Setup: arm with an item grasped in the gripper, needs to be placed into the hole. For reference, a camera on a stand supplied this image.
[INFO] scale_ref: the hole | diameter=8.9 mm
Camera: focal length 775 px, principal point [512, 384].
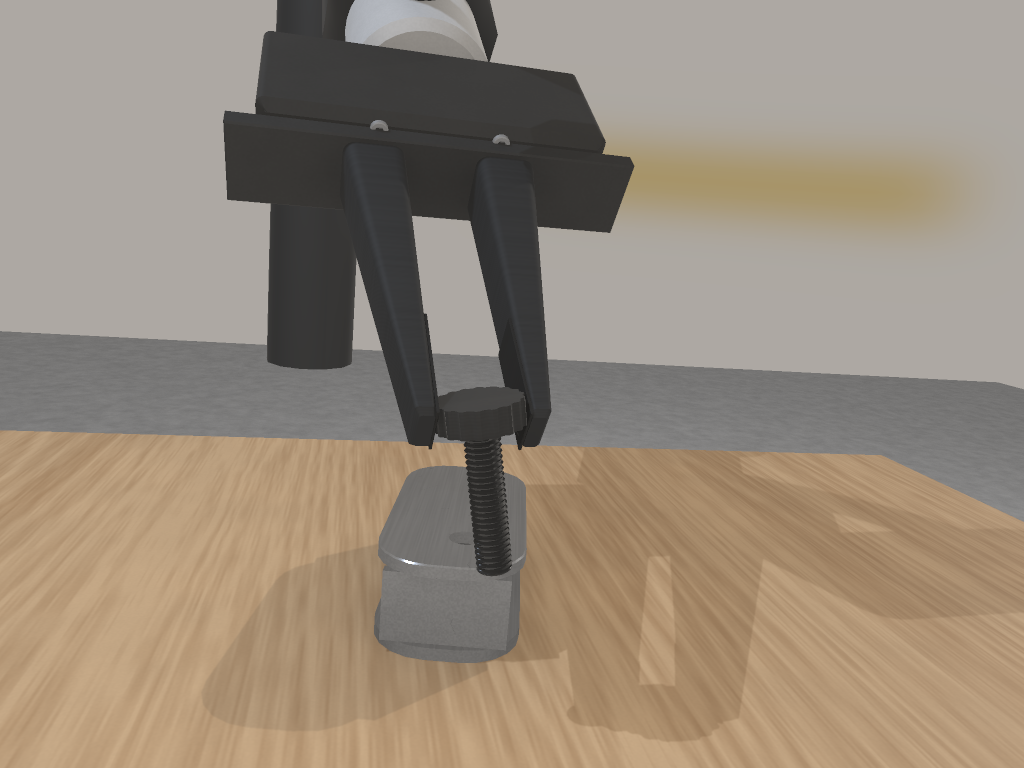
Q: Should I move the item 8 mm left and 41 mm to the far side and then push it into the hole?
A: Not yet. Swing the item's top 10° right and 3° to the far side, pivoting on its tip. Then make that move, and slide it straight in.
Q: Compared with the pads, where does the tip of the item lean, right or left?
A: Right
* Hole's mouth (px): [465, 538]
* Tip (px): [494, 568]
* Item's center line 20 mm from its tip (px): [486, 481]
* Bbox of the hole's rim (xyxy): [448, 531, 481, 544]
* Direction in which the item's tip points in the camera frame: [0.08, 0.97, 0.24]
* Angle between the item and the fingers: 57°
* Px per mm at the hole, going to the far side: 1.5
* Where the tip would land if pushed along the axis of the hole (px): [490, 615]
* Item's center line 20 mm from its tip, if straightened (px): [502, 479]
